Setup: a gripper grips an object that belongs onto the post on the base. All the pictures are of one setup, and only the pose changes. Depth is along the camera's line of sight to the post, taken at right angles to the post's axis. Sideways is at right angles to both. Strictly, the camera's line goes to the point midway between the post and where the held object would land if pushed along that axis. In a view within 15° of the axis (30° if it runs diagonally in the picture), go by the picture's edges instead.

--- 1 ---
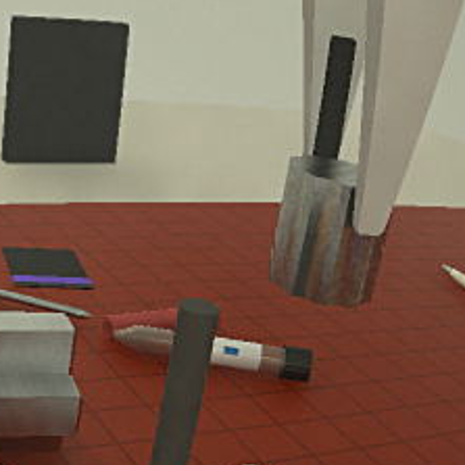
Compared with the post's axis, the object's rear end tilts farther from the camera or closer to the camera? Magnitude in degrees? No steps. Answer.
0°

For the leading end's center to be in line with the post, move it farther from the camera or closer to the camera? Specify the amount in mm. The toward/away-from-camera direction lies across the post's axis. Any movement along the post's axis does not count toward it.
1.4 mm farther

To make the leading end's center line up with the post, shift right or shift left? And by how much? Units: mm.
18.6 mm left

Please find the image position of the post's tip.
[199, 306]

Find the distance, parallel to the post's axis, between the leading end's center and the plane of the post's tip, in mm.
8.5 mm

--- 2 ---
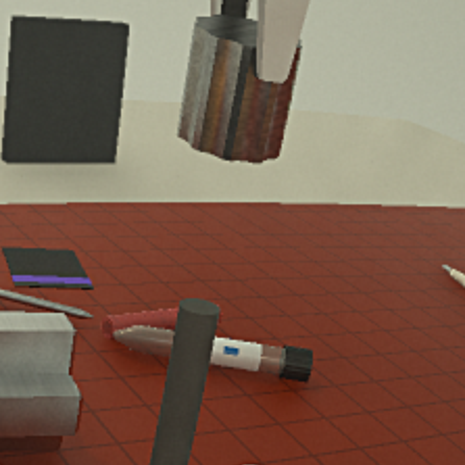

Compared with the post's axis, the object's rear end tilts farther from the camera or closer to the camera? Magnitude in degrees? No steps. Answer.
10° closer

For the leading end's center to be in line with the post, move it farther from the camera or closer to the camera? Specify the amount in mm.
6.8 mm closer

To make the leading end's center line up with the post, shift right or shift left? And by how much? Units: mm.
0.3 mm left

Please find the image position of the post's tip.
[199, 306]

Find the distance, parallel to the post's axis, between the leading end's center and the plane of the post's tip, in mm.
26.9 mm

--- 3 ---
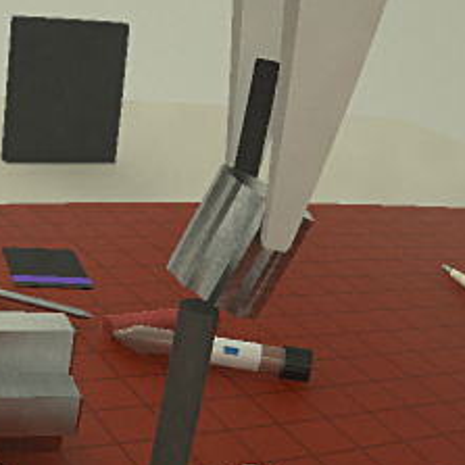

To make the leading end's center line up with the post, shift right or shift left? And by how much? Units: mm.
1.6 mm left

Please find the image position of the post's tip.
[199, 306]

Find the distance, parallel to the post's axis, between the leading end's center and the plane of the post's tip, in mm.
3.1 mm

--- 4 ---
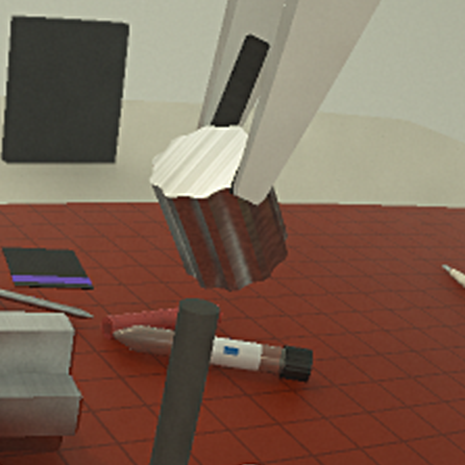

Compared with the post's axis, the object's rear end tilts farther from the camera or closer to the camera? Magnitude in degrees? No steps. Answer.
26° closer

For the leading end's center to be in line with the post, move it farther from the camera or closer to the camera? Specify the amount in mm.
1.5 mm farther

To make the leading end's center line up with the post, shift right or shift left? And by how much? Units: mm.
4.4 mm left

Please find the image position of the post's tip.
[199, 306]

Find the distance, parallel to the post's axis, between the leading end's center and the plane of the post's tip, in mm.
10.9 mm

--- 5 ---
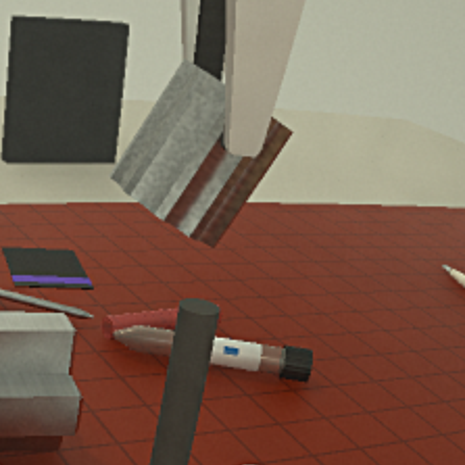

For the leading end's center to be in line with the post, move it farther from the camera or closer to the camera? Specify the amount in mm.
23.2 mm farther

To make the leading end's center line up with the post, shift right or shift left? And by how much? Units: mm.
7.7 mm right

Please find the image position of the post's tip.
[199, 306]

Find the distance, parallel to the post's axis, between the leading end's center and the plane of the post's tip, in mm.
21.9 mm

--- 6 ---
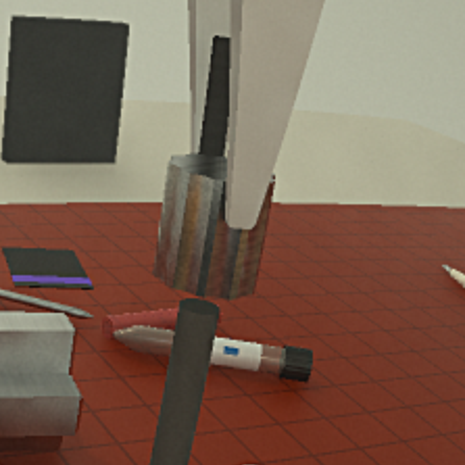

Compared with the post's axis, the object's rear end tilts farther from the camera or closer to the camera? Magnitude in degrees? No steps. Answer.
0°

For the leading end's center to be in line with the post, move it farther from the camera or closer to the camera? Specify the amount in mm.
0.0 mm

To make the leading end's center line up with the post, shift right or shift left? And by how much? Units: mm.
0.0 mm

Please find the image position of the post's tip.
[199, 306]

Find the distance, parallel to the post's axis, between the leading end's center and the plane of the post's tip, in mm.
4.9 mm

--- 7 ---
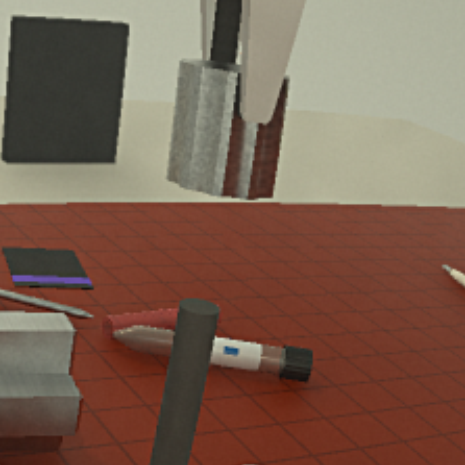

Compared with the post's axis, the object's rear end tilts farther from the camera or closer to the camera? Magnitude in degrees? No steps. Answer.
2° farther

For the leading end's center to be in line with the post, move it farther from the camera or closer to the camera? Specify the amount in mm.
0.1 mm farther

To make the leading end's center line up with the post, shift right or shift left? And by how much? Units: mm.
0.0 mm

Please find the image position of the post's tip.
[199, 306]

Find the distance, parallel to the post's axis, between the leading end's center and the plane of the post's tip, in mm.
20.9 mm

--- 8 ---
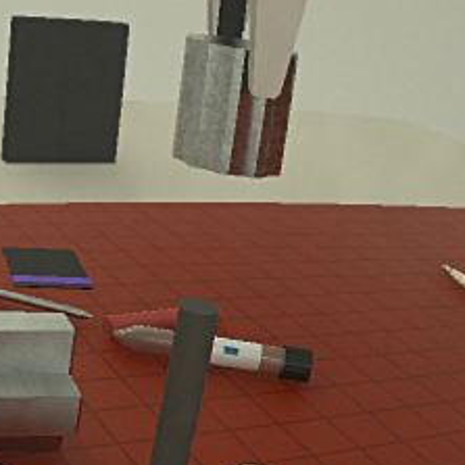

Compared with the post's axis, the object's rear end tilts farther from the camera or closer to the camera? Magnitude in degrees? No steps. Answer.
0°

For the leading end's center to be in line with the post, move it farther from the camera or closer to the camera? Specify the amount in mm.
1.3 mm farther

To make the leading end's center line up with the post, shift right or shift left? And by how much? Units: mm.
0.5 mm left

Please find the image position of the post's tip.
[199, 306]

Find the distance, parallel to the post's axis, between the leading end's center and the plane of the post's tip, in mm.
25.0 mm
